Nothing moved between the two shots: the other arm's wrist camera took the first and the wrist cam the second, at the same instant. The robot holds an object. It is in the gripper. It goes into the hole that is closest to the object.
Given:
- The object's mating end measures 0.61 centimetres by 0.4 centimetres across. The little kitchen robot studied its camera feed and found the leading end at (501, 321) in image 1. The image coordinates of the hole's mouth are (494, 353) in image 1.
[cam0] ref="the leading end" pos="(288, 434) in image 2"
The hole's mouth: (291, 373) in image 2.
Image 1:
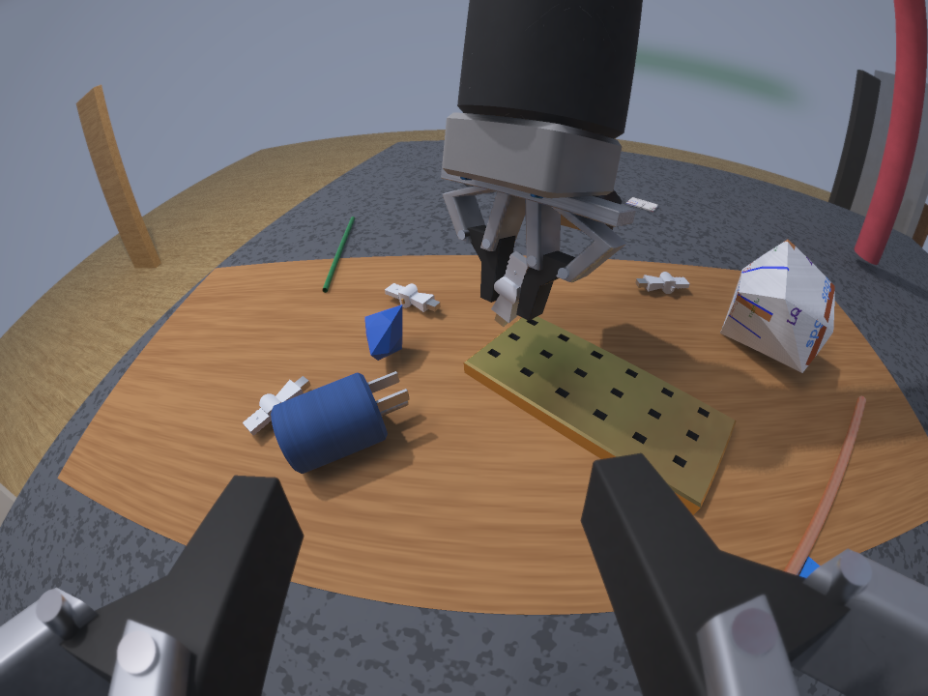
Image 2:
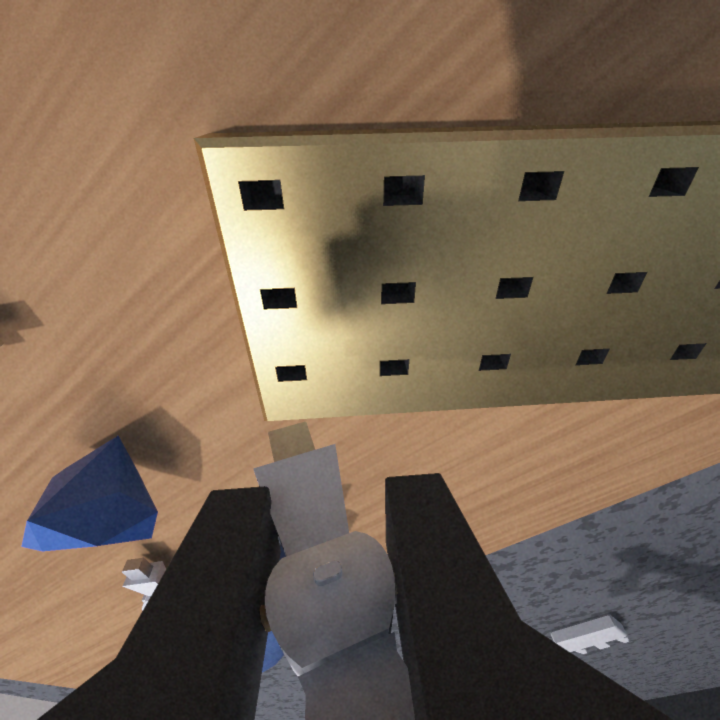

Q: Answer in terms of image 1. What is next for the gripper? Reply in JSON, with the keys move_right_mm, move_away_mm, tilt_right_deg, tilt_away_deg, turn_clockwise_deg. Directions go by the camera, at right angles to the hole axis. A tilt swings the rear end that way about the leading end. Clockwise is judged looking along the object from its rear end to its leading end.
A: {"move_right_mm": -3.7, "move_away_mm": -1.7, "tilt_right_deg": -11, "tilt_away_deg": 12, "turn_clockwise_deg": 1}
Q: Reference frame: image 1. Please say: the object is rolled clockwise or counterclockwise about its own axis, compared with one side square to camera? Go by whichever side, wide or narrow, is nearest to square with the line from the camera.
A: clockwise
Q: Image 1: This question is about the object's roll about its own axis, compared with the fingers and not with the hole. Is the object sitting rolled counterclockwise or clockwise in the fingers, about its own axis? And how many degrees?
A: 0°
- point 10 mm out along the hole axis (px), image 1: (494, 339)
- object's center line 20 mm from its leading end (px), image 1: (509, 295)
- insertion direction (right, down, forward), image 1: [0.05, 0.74, 0.67]
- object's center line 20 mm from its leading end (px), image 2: (321, 557)
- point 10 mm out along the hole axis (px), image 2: (286, 406)
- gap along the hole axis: 20.3 mm
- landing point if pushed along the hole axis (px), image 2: (297, 359)
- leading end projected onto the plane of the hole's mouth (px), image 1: (500, 351)
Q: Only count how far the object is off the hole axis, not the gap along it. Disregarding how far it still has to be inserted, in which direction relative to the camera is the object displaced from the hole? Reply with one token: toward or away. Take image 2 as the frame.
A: toward
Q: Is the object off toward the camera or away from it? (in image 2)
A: toward
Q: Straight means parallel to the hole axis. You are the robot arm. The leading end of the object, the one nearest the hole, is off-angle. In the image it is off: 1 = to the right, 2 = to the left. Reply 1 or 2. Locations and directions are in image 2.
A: 2
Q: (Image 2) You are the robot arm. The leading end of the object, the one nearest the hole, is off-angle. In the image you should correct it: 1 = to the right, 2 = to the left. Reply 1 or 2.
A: 1
